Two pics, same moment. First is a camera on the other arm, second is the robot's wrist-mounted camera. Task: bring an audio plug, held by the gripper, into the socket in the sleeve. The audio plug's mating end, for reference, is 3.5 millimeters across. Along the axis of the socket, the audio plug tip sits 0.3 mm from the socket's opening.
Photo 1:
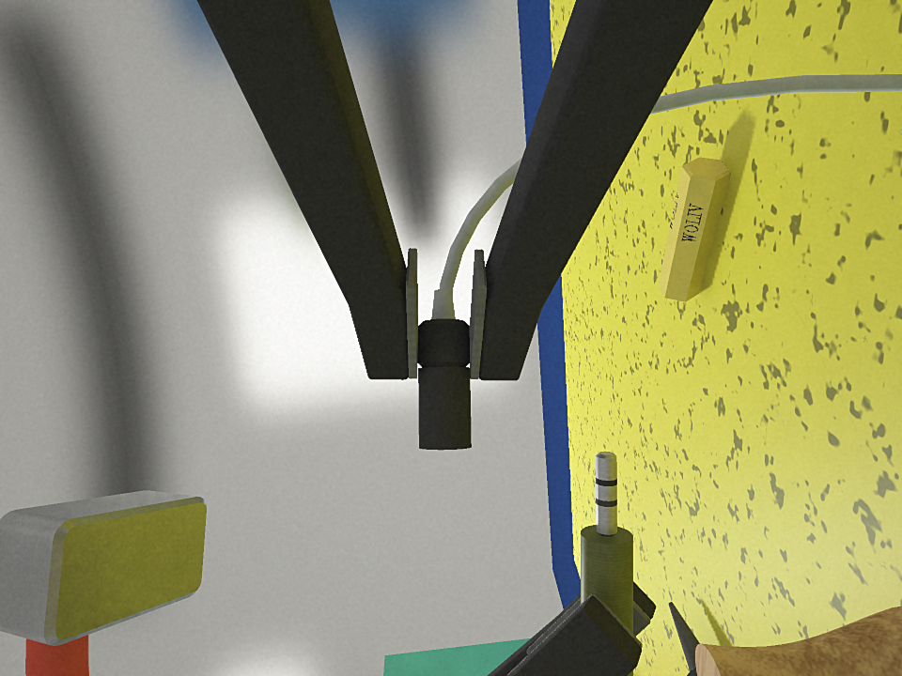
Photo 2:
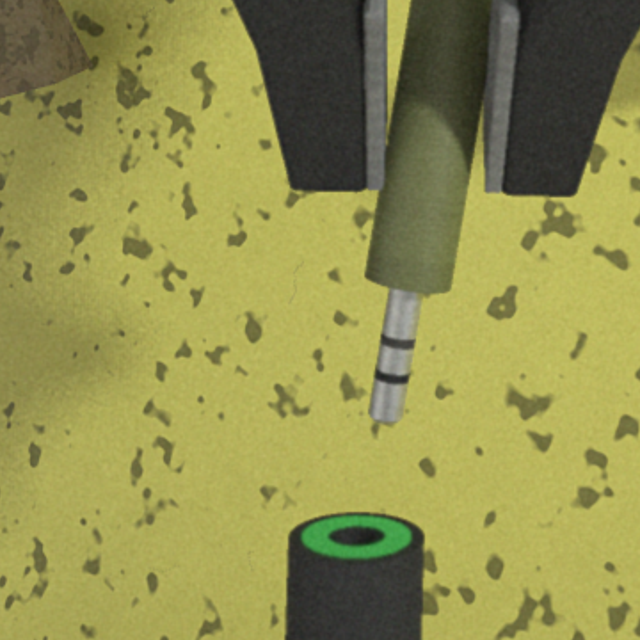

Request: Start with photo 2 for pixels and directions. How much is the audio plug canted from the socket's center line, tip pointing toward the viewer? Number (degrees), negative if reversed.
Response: -4
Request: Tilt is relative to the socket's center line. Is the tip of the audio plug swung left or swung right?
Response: It's swung left.
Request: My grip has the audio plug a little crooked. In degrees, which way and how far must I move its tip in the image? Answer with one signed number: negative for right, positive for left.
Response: -8°
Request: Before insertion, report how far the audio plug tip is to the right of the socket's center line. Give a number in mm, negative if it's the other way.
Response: 2
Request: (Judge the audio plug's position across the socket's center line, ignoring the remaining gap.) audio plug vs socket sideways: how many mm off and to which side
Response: 2 mm, right
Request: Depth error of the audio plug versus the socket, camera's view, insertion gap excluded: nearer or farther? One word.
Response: farther
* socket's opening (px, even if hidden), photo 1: (445, 447)
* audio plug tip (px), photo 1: (606, 453)
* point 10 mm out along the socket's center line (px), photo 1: (445, 501)
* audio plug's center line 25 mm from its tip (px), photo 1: (606, 596)
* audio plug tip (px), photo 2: (384, 420)
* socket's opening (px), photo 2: (356, 536)
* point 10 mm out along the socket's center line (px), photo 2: (360, 397)
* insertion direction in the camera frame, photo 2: [-0.03, 1.00, -0.04]
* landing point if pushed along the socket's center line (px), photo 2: (384, 423)
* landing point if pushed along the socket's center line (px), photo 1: (606, 451)
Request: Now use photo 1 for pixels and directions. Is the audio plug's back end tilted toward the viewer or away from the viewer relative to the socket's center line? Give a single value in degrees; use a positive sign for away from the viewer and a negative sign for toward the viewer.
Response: 9
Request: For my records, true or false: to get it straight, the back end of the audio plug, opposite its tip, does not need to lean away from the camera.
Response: True
